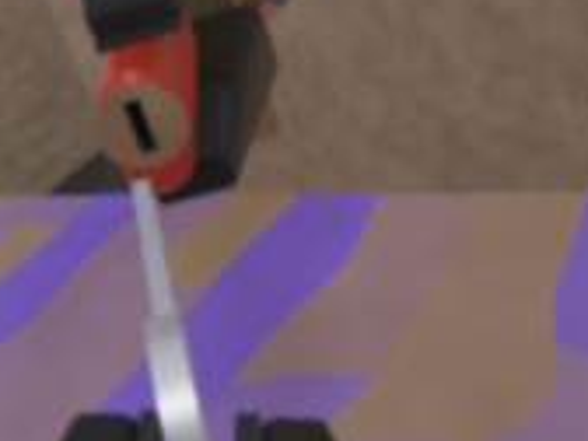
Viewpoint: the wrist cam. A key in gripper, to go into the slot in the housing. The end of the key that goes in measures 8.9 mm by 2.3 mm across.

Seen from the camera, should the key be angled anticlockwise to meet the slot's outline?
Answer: Yes
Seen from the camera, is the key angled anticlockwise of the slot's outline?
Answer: No
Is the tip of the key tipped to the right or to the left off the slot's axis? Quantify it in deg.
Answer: Left, 9°
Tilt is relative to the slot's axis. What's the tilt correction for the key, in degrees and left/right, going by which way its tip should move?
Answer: 9° right
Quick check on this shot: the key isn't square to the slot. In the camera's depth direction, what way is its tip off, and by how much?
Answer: Away from the camera, 5°
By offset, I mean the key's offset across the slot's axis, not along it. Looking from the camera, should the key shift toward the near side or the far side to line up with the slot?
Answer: Near side
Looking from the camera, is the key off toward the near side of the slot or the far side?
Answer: Far side
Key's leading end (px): (145, 197)
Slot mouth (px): (140, 126)
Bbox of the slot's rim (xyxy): [121, 98, 159, 154]
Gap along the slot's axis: 12.2 mm
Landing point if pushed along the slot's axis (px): (150, 150)
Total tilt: 10°
